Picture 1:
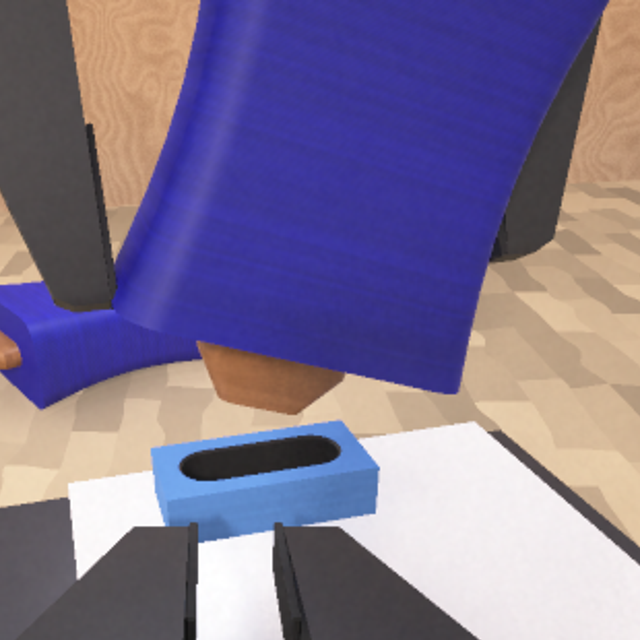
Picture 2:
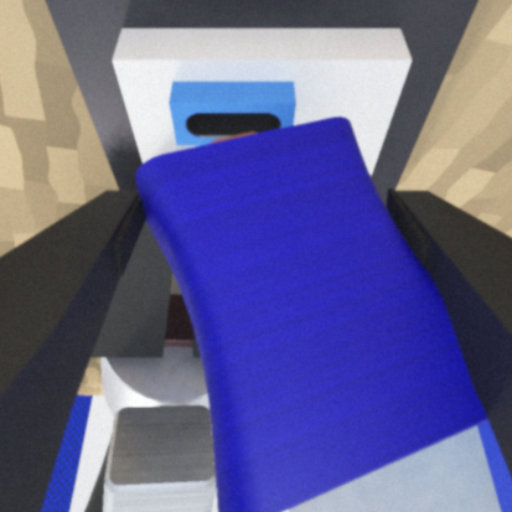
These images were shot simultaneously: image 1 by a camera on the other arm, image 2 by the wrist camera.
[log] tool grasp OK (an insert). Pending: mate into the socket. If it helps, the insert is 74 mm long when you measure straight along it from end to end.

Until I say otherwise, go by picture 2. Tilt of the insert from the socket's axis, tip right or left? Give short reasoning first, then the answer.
Tip at [233, 141]
50 mm back along its center line: [314, 323]
If it were straight, that would be at [228, 338]
The difference has a component of 86.1 px right
At about 5.28 px/mm, that's 86.1 / 5.28 = 16.3 mm
Its rear end leans asin(16.3 / 50) = 19° that way, so its tip points left
So: left

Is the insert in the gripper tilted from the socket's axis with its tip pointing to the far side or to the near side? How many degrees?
2° to the far side

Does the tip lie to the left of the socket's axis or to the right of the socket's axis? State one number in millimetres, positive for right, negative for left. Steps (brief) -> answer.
Tip at [233, 141], socket at [233, 125]
Gap along the axis ≈ 8.1 mm
Pushed straight in, it lands at [234, 118]
Its miss has a component of 1.0 px right
Scale that way ≈ 3.68 px/mm
Offset = 1.0 / 3.68 = 0.3 mm
So: 0.3

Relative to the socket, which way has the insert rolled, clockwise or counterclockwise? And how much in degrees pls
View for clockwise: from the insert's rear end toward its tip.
3° clockwise

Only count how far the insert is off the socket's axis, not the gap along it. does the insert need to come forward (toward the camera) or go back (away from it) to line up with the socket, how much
back, 2.6 mm

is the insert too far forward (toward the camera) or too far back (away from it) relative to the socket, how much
too far forward, 2.6 mm

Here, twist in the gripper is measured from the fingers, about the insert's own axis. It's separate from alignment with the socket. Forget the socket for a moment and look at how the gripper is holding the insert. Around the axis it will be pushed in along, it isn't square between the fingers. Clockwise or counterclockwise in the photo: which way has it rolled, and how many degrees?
clockwise, 3 degrees

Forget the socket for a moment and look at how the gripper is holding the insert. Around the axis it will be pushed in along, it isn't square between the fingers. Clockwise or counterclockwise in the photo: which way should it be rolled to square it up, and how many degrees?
counterclockwise, 3 degrees
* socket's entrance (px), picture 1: [260, 457]
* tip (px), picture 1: [257, 403]
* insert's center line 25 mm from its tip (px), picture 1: [310, 244]
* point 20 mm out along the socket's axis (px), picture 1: [258, 337]
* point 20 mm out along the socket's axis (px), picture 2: [231, 184]
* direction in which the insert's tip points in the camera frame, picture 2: [-0.33, -0.73, 0.60]
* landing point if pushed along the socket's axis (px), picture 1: [258, 449]

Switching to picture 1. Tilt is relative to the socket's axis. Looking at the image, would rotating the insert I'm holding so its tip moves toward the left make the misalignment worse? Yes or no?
Yes

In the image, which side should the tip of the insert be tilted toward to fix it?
Right

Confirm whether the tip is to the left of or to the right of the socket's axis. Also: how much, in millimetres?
0.3 mm left
